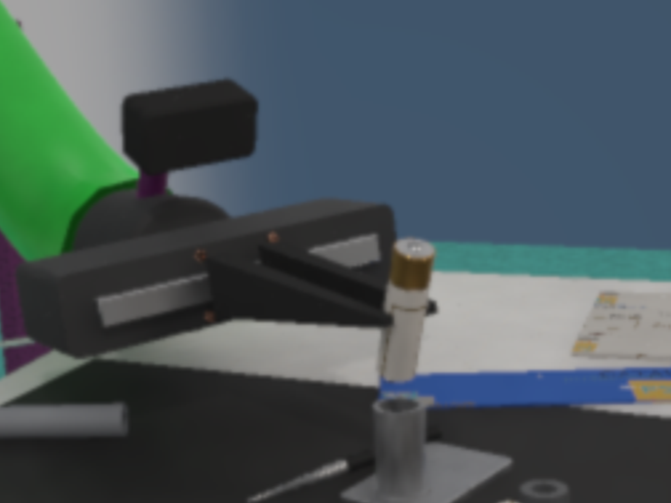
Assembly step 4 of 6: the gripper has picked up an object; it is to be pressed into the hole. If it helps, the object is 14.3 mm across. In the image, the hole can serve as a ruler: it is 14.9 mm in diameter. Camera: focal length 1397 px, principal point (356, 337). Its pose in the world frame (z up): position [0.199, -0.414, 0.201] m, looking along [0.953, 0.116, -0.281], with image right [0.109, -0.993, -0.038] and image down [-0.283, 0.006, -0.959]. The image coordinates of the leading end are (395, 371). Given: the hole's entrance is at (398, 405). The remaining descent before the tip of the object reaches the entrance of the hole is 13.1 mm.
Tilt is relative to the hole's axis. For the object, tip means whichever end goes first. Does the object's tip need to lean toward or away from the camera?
It needs to lean toward the camera.
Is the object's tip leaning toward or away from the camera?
It's leaning away from the camera.
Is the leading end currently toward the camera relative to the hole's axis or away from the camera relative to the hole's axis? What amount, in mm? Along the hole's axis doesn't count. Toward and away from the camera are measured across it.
Unclear from this view: probably between 4.0 mm toward and 8.0 mm away. A closer look or another angle would help.
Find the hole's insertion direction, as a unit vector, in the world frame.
[0.00, 0.00, -1.00]
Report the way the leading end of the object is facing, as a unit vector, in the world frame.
[0.25, 0.18, -0.95]
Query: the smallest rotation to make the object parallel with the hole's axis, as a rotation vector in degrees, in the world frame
[-10, 14, 0]
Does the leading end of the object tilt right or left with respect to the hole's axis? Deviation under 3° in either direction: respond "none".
left
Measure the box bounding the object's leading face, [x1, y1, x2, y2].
[375, 360, 415, 382]
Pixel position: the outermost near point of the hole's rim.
(398, 412)
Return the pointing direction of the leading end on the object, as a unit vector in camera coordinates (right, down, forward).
[-0.11, 0.84, 0.52]
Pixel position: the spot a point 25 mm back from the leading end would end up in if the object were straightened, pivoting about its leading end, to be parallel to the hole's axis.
(393, 303)
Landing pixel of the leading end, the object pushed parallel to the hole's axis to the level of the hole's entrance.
(396, 406)
